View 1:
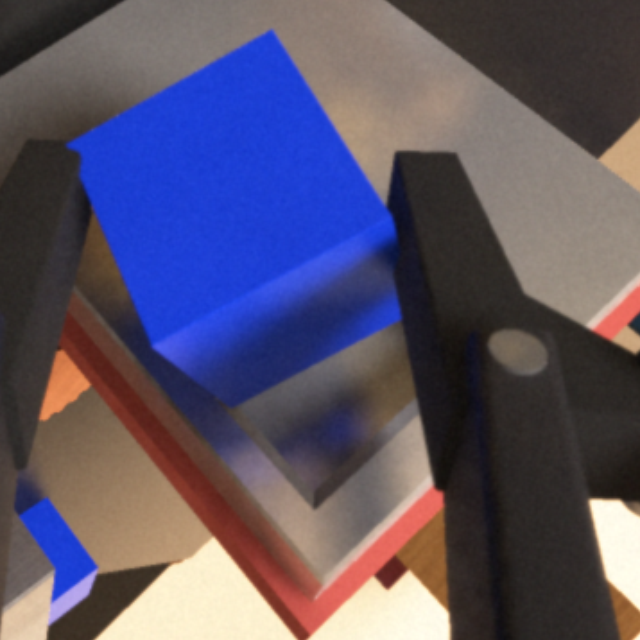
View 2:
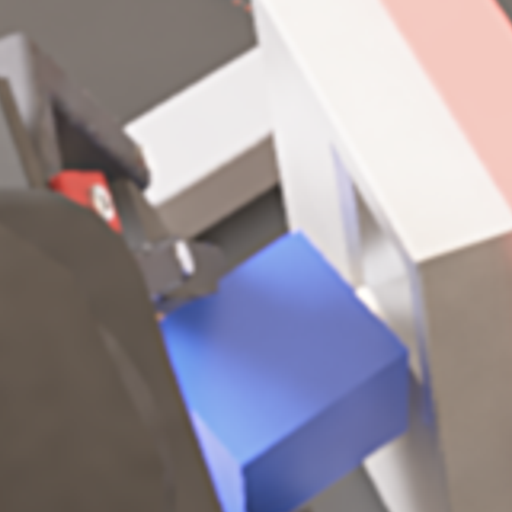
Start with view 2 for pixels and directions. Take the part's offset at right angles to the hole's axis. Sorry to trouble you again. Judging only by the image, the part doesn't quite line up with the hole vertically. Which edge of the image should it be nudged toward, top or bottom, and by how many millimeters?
Top, 6 mm
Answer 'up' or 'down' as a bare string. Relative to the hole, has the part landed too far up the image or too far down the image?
down
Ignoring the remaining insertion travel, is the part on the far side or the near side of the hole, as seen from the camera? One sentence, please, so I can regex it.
It is on the far side.
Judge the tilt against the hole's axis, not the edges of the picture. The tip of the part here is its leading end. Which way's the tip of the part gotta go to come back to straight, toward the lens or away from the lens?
Toward
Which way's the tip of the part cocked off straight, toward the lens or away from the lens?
Away
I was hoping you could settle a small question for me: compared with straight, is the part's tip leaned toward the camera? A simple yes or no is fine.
No
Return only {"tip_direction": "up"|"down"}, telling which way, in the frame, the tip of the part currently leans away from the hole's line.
{"tip_direction": "up"}
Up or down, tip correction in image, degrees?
Down 15°
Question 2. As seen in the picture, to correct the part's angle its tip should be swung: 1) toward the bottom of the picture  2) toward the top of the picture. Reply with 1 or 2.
1
